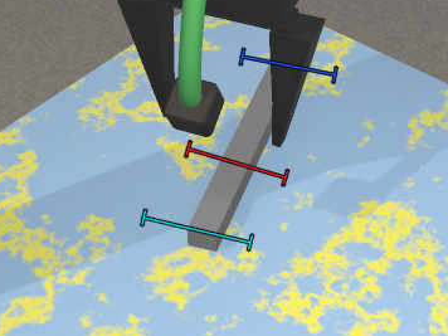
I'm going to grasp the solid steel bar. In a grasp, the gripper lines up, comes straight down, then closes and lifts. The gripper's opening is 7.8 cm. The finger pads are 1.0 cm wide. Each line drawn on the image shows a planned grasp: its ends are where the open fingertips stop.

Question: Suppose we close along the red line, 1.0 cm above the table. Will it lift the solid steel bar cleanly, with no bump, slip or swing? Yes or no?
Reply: Yes
